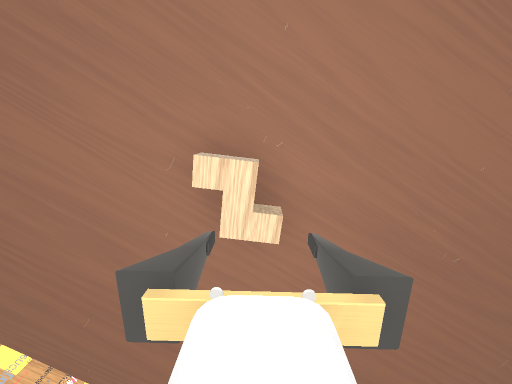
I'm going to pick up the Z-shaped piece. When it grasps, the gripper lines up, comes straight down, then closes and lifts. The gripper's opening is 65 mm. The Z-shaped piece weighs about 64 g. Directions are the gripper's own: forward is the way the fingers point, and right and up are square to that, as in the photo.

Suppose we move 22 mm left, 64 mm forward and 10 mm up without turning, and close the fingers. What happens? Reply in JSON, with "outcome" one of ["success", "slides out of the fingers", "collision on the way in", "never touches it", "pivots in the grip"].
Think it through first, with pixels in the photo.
Open fingertips: [205, 197] and [272, 198]
Their height above the table: 15 mm
Way in: clear.
The fingers overlap it by 12 mm from their tips.
Width at the pads: 29 mm
Once gripped, the pads press on it about 5° from head-on.
Weight: about 64 g
Center of mass: [239, 197], 1 mm horizontally from the middle of where it's gripped
The pads can hold that.
Answer: {"outcome": "success"}
